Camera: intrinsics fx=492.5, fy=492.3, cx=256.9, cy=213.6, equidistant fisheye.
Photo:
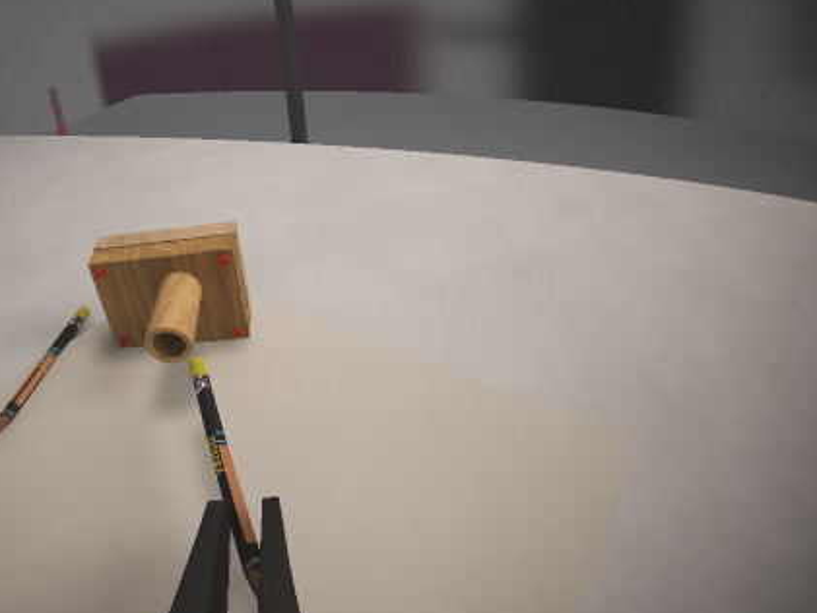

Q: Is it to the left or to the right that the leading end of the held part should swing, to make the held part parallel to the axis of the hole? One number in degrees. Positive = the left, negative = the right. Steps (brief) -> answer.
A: Leading end at x=196, y=361
50 mm back along its center line: x=222, y=458
If it were straight, that would be at x=183, y=460
The difference has a component of 37.5 px to the right
At about 2.96 px/mm, that's 37.5 / 2.96 = 12.7 mm
Its rear end leans asin(12.7 / 50) = 15° that way, so its leading end points to the left
So: -15

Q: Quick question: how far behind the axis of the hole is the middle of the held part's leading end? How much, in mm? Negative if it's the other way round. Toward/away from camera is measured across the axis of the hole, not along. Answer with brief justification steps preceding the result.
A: Leading end at x=196, y=361, hole at x=168, y=346
Gap along the axis ≈ 9.5 mm
Pushed straight in, it lands at x=198, y=346
Its miss has a component of 4.9 px toward the viewer
Scale that way ≈ 1.71 px/mm
Offset = 4.9 / 1.71 = 2.9 mm
So: -2.9

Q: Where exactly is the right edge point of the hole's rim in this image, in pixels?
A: x=184, y=349

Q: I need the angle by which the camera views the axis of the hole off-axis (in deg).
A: 43

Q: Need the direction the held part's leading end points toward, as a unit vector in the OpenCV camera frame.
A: [-0.26, -0.44, 0.86]

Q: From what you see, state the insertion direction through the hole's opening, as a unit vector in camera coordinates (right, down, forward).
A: [0.00, -0.44, 0.90]

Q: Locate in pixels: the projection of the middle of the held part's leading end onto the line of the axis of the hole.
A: x=165, y=361

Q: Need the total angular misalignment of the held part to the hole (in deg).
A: 15
